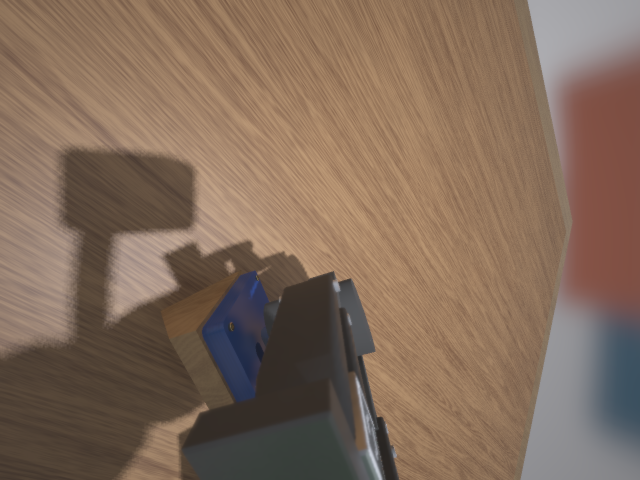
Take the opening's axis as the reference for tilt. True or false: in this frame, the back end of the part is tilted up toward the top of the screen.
False

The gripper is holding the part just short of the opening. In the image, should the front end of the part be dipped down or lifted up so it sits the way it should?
down

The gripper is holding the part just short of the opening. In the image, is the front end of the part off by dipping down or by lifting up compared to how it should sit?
up

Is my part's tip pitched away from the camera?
Yes.

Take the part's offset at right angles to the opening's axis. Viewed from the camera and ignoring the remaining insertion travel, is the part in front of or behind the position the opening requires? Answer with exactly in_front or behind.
behind

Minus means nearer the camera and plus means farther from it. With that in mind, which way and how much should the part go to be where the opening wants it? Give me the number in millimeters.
-4 mm

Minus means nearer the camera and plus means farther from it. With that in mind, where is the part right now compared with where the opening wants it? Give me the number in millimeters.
+4 mm

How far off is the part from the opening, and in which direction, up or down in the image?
8 mm up
